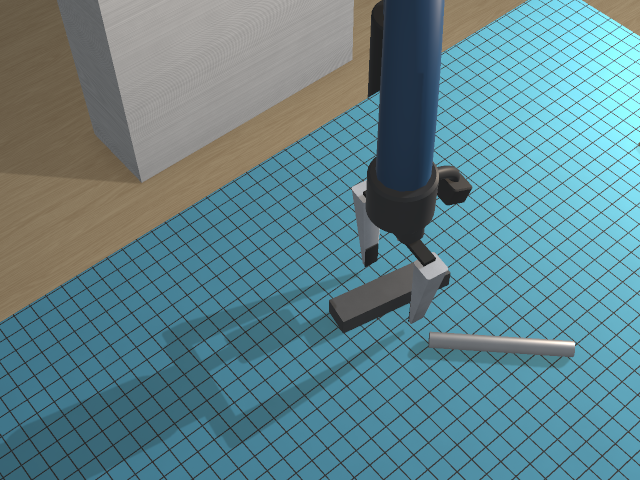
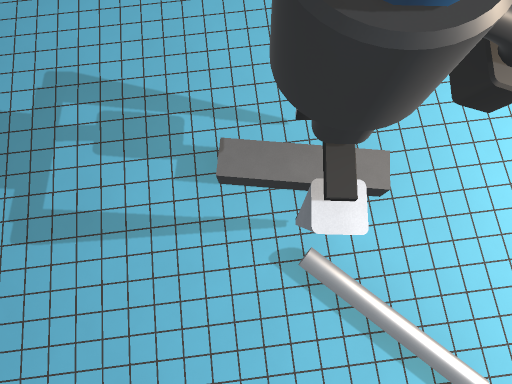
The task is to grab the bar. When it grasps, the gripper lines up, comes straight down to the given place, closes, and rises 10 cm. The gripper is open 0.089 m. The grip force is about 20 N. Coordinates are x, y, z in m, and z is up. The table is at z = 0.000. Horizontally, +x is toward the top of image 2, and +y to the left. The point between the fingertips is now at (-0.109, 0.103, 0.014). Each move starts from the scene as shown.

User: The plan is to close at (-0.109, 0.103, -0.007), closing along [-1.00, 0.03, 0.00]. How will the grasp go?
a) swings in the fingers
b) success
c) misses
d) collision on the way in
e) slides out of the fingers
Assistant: d

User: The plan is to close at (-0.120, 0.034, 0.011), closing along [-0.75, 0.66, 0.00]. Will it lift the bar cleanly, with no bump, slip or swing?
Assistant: No.

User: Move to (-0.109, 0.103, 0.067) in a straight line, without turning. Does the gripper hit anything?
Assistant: No
